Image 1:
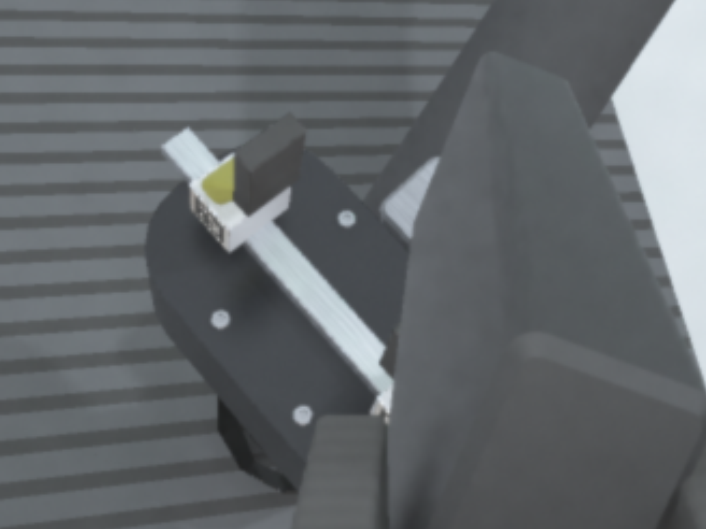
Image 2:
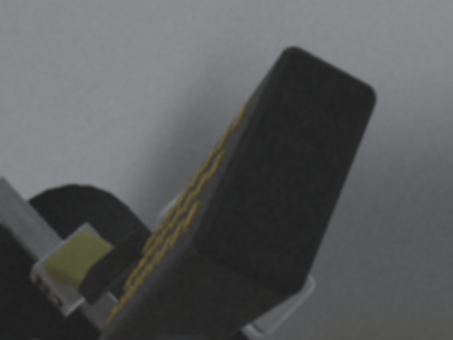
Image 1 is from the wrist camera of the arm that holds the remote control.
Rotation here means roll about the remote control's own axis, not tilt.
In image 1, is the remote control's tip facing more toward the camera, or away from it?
Away

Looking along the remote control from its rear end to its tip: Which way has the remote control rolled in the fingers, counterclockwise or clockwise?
Clockwise

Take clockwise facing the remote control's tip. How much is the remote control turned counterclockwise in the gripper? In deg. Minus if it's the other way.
22
